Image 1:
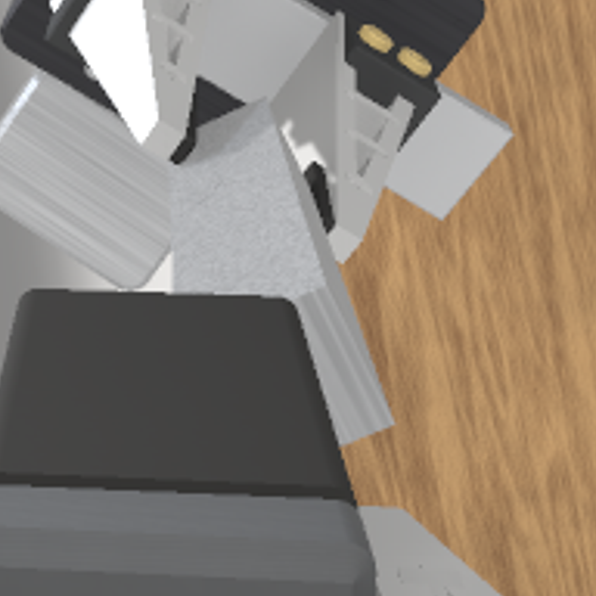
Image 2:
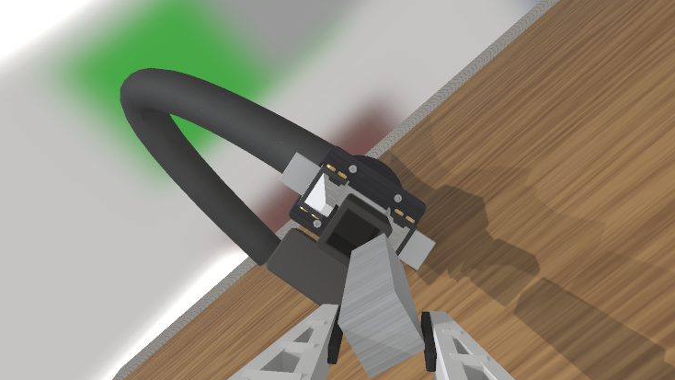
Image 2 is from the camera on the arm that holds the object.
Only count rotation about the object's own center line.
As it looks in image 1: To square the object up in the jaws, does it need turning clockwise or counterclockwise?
Counterclockwise
